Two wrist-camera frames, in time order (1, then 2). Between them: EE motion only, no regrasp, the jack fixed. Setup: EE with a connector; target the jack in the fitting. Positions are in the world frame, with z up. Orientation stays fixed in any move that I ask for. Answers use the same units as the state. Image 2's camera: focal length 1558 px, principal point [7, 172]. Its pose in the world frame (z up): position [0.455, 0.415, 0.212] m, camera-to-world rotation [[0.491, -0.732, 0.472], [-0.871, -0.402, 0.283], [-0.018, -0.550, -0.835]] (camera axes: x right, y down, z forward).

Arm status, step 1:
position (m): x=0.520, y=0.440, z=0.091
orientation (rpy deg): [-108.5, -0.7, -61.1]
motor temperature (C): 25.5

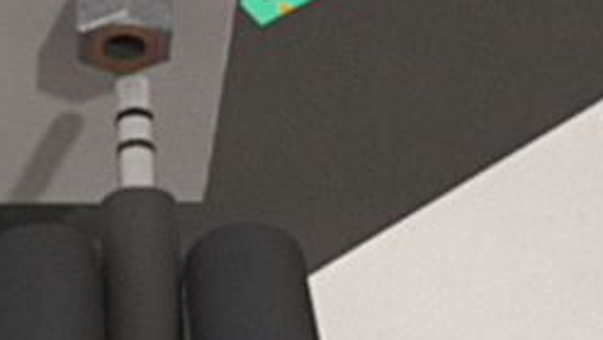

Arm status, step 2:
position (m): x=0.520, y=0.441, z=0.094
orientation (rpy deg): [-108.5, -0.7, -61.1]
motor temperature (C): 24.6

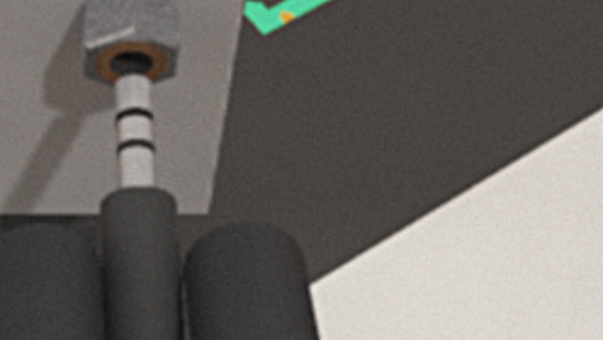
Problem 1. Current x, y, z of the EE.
x=0.520, y=0.441, z=0.094
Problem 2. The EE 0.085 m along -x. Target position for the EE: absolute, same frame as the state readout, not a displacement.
x=0.435, y=0.441, z=0.094
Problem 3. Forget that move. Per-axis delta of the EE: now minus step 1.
x=0.000, y=0.001, z=0.003
